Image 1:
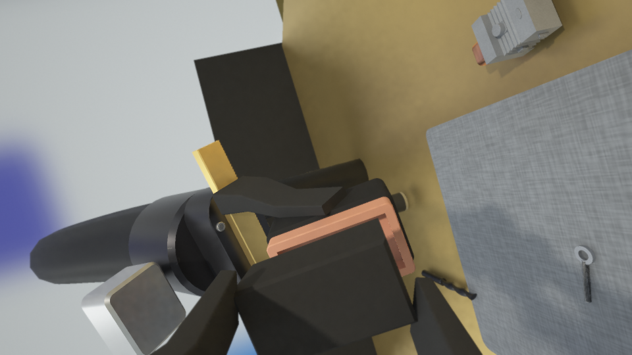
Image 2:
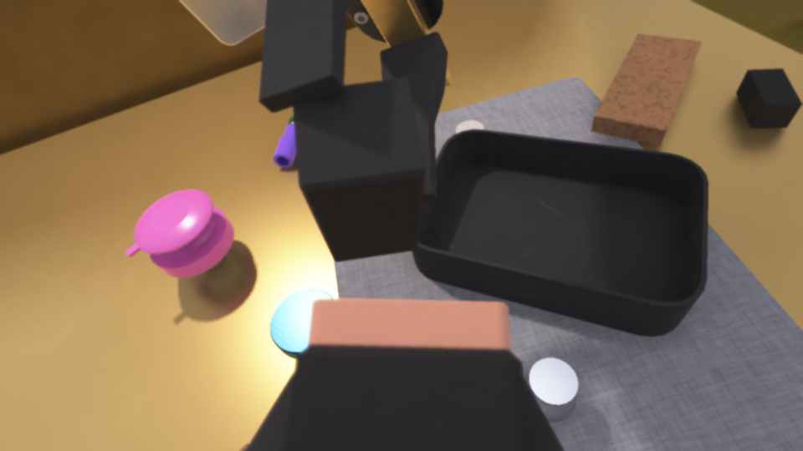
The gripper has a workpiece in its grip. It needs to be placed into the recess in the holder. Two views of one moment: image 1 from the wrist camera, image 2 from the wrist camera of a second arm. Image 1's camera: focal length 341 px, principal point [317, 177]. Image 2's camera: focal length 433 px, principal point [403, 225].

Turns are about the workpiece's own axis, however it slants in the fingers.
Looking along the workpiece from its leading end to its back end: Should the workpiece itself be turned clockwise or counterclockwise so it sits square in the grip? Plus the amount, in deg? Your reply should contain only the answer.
counterclockwise, 24 degrees
